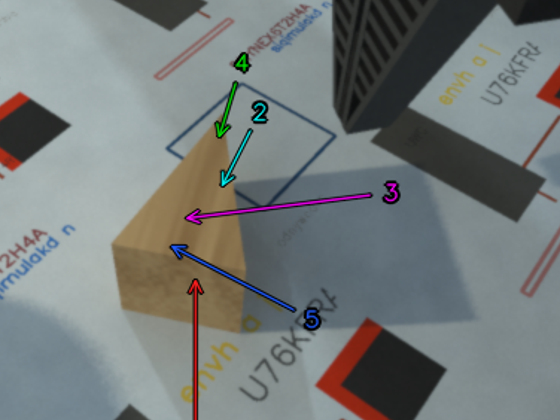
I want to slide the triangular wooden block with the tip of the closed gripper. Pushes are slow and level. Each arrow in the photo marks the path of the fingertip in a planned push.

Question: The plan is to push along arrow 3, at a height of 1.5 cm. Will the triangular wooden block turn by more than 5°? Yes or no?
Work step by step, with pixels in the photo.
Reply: The push goes from [370, 195] to [187, 218].
In the photo, it goes mostly left.
The center of mass is at [194, 239]. Projected to the push's height, it's at [194, 244].
The push's line passes above the center of mass.
Pushing left, above the center of mass, turns it counterclockwise.
Answer: Yes
